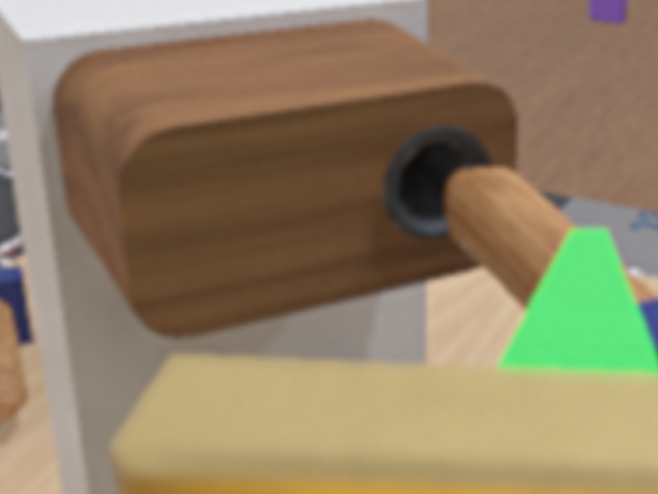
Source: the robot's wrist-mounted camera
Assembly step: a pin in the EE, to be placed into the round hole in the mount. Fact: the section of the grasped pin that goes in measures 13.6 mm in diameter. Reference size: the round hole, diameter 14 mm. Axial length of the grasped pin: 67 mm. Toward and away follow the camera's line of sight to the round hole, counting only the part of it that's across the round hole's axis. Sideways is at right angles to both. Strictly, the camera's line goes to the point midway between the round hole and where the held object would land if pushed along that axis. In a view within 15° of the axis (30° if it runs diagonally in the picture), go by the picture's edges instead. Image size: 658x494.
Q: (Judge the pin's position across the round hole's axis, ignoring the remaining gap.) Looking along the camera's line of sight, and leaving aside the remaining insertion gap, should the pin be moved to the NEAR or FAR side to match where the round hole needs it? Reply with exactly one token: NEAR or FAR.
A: NEAR
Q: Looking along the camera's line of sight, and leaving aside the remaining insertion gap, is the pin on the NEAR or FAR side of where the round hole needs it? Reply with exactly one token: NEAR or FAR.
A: FAR
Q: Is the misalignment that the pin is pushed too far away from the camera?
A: Yes
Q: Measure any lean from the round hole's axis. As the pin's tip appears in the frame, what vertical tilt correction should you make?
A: Tip tilted down
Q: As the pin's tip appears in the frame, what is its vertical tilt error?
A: Tip tilted up
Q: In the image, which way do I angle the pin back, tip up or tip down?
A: Tip down
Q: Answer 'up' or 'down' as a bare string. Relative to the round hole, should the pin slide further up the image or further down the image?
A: down
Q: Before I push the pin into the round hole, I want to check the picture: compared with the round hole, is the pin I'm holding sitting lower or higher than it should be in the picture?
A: higher
